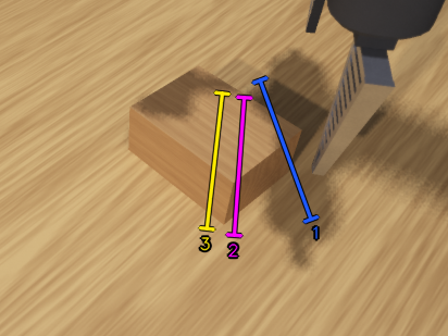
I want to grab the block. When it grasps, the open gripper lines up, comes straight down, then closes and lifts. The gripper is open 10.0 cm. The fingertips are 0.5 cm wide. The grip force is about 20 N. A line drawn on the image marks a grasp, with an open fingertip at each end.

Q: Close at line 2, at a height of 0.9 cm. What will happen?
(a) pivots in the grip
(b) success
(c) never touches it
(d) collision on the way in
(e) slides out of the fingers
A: e
